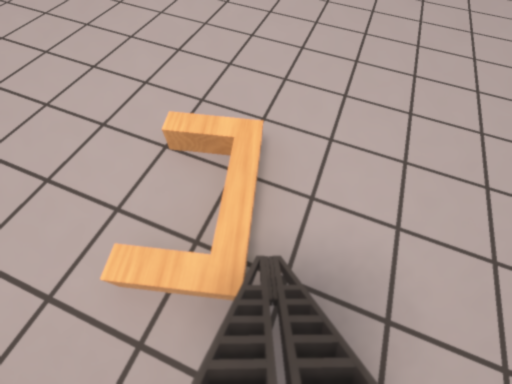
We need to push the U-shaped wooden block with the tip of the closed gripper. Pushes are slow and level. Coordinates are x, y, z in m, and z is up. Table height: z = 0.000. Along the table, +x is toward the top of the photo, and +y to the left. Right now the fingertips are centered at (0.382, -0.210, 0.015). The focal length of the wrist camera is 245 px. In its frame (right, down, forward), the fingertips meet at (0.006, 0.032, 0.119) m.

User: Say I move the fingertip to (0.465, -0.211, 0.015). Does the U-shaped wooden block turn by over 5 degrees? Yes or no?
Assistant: No
